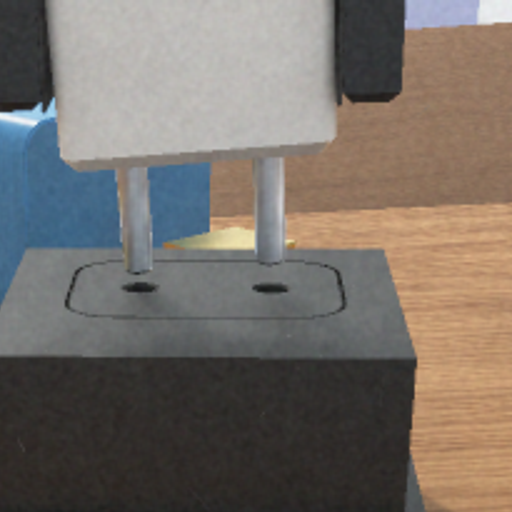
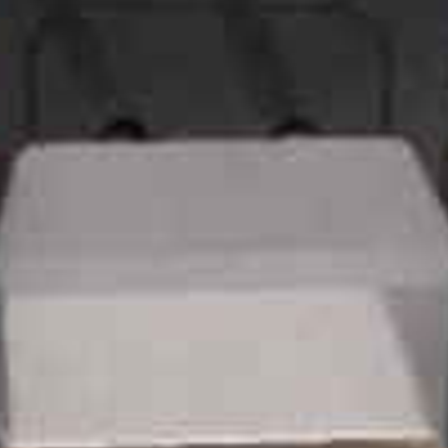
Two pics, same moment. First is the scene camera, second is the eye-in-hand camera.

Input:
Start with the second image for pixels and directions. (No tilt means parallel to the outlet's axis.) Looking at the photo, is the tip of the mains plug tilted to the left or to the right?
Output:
To the left.

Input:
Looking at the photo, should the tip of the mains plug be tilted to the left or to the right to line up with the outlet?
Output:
To the right.

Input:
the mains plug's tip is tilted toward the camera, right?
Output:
no

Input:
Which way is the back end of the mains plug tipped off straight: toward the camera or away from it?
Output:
The back end is tipped toward the camera.
